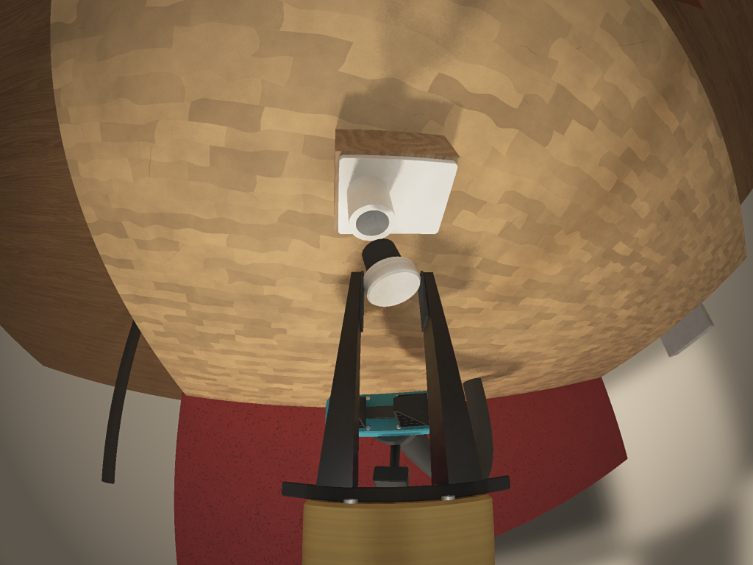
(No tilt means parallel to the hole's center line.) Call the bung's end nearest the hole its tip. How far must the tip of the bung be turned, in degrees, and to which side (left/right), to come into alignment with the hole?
10 degrees, right
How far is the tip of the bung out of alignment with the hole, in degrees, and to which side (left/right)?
10 degrees, left
